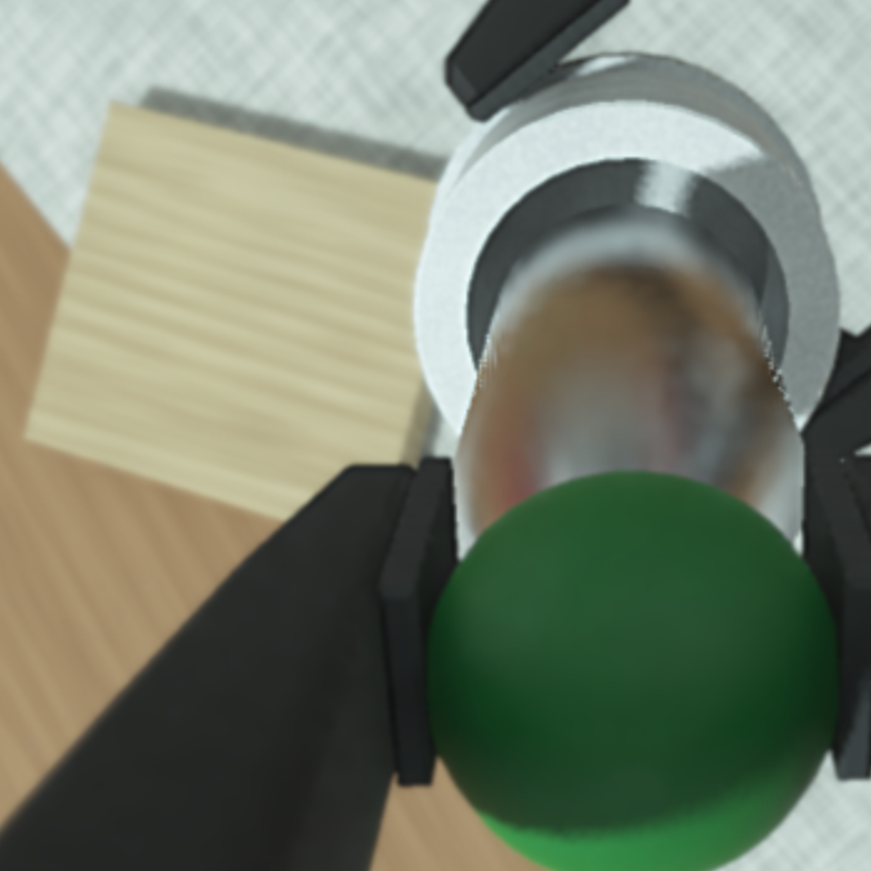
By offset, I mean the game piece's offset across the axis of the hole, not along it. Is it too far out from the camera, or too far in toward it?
Too far out from the camera, 1.3 mm.
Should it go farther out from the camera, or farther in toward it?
Farther in toward the camera, 1.3 mm.
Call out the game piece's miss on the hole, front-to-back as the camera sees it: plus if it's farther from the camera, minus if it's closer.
+1.3 mm
